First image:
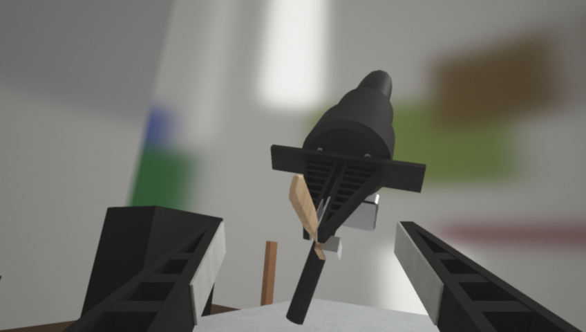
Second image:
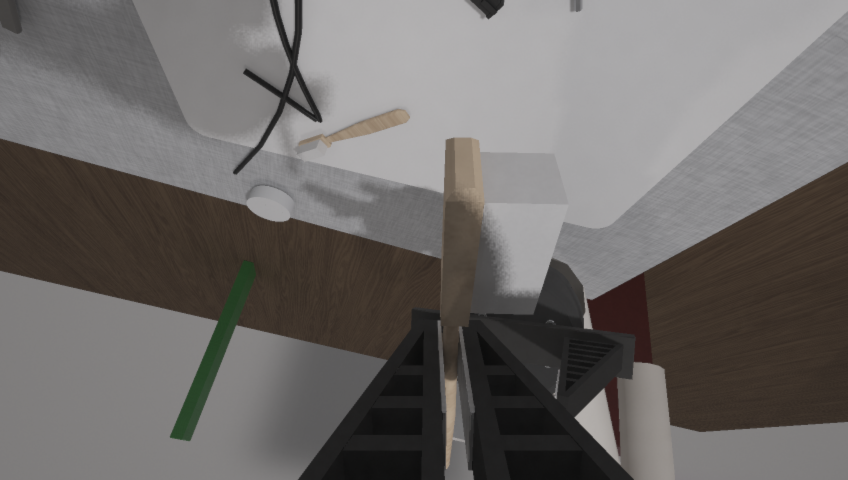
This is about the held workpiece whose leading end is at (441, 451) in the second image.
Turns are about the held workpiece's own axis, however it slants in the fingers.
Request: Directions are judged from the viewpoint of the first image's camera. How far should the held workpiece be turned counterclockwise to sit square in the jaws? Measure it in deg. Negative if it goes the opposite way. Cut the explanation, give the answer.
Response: -1.7
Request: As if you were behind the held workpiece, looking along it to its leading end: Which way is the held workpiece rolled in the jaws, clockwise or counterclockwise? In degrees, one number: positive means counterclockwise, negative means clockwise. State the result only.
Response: -1.7
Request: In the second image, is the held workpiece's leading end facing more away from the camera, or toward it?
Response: Away
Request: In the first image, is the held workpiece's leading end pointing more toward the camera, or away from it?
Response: Toward
